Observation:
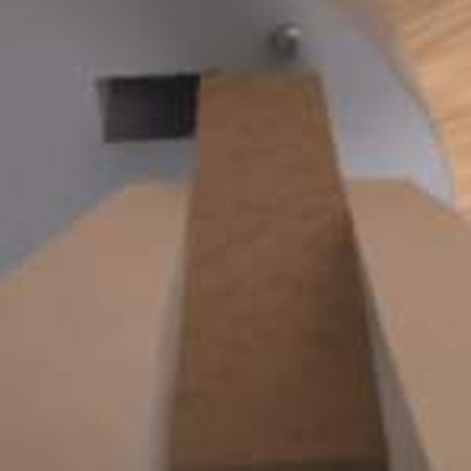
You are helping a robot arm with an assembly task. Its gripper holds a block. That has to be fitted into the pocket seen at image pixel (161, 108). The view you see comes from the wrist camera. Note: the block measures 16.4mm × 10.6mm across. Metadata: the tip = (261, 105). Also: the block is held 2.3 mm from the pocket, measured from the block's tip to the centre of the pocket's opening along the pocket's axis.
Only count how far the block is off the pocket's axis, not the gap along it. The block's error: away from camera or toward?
Toward the camera.
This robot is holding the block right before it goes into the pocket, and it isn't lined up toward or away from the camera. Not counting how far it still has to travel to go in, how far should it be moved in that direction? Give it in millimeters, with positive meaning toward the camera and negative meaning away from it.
-1.3 mm
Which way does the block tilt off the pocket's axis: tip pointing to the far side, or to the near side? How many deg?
11° to the far side
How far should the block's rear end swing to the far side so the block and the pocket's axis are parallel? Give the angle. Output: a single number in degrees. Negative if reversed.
+11
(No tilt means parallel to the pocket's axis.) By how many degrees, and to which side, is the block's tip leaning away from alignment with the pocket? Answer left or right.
3 degrees, right
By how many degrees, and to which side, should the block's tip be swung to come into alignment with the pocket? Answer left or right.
3 degrees, left
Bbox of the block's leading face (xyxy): [205, 73, 315, 137]
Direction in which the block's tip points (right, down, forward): [-0.06, -0.42, 0.90]
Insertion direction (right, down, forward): [-0.10, -0.59, 0.80]
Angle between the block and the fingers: 5°
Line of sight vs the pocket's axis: 36°
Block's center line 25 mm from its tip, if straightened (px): (276, 228)
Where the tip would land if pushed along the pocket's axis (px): (260, 96)
